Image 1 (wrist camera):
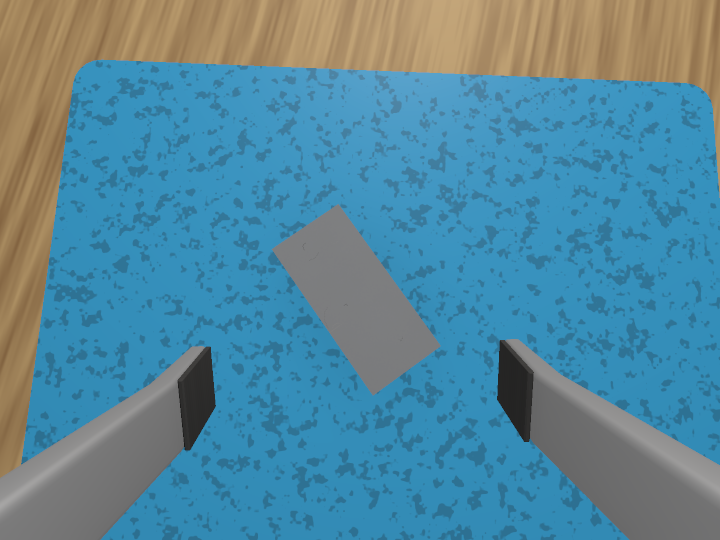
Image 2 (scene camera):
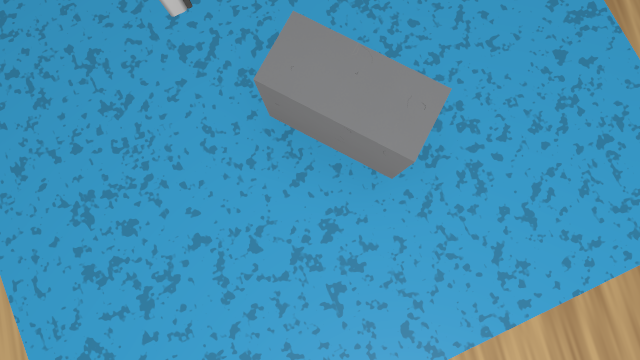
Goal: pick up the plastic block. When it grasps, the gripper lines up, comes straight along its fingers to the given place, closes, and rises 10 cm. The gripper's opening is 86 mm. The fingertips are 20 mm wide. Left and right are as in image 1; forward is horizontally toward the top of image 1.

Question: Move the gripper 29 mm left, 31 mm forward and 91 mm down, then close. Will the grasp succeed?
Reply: No.

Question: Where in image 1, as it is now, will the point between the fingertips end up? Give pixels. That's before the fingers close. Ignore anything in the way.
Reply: [298, 296]

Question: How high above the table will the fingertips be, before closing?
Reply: 18 mm
